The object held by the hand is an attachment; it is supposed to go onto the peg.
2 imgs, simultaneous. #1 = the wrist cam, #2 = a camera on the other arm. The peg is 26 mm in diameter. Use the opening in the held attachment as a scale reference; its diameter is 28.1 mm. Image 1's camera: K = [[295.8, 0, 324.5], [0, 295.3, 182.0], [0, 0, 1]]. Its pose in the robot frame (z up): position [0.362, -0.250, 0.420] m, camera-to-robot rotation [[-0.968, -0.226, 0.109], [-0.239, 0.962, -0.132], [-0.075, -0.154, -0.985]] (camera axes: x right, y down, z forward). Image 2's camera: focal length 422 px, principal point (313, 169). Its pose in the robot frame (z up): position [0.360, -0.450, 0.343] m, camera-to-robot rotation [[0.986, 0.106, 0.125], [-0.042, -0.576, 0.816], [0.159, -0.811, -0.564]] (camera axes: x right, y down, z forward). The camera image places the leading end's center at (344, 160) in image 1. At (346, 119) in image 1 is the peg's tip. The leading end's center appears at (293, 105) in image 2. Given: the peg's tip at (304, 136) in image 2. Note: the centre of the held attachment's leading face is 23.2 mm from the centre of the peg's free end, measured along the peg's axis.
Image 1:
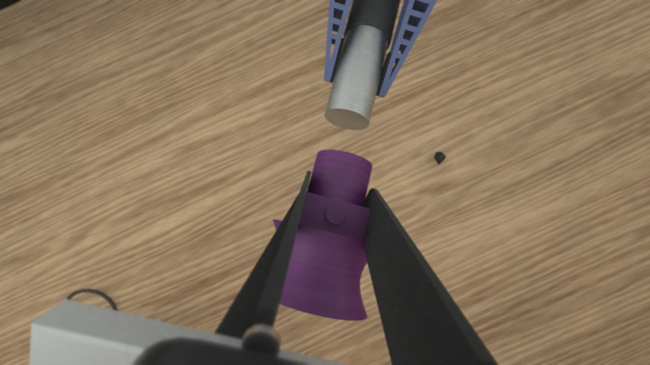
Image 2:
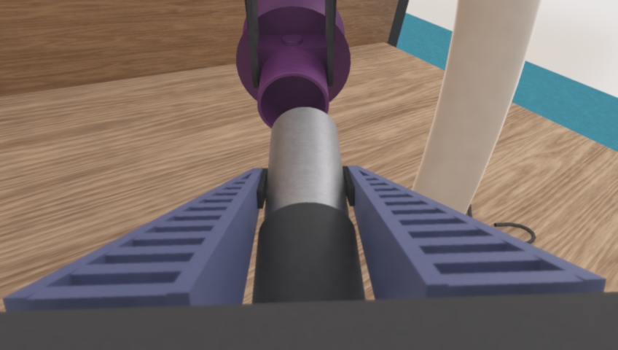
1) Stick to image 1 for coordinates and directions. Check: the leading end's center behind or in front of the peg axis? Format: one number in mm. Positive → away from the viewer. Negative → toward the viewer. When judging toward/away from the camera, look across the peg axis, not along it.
0.3
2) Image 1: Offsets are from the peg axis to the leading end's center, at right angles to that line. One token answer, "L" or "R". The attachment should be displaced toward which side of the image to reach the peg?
L
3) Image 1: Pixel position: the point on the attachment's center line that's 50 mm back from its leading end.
(322, 250)
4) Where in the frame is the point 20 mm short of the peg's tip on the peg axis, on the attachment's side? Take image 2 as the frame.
(303, 109)
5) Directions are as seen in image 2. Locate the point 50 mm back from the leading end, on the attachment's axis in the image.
(293, 57)
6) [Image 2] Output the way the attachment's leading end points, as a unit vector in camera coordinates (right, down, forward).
[0.03, 0.63, -0.78]
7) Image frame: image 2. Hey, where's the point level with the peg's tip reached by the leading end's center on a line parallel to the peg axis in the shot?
(292, 136)
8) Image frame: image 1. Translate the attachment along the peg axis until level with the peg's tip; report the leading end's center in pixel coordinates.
(354, 122)
